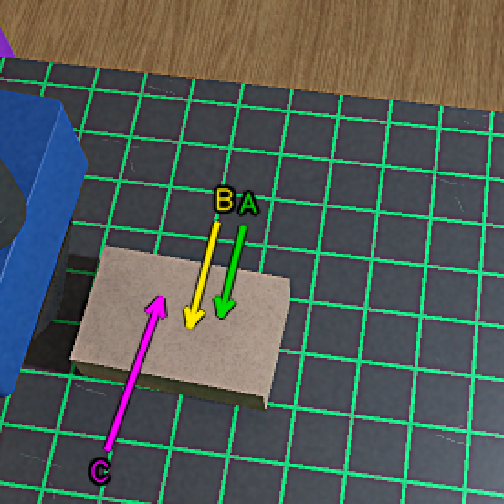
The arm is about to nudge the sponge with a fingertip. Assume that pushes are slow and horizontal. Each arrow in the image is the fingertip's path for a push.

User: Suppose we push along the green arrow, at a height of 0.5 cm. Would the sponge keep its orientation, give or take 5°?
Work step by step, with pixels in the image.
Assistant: The push goes from (242, 227) to (221, 314).
In the image, it goes mostly down.
The center of mass is at (185, 327). Projected to the push's height, it's at (187, 333).
The push's line passes right of the center of mass.
Pushing down, right of the center of mass, turns it clockwise.
Answer: No.
